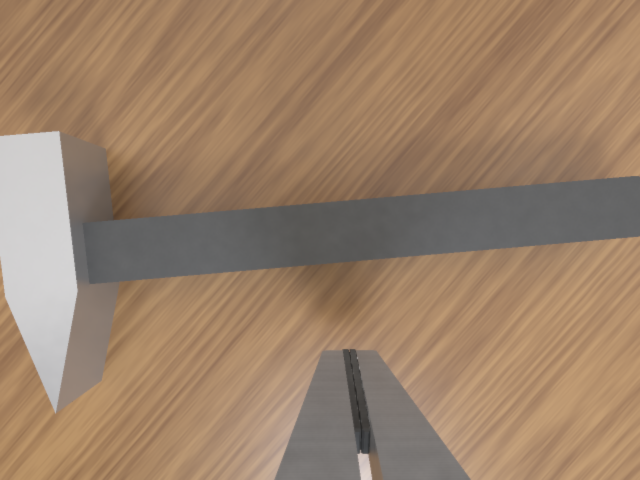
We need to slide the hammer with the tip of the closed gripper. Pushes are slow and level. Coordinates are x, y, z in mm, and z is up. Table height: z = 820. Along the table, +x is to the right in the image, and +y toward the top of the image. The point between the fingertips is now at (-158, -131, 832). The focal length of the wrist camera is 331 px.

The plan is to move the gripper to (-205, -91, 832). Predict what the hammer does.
It slides, and turns counterclockwise by about 20° (seen from above).

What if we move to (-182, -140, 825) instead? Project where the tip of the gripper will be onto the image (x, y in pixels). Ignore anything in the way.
(276, 376)

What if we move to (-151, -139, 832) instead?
(370, 384)
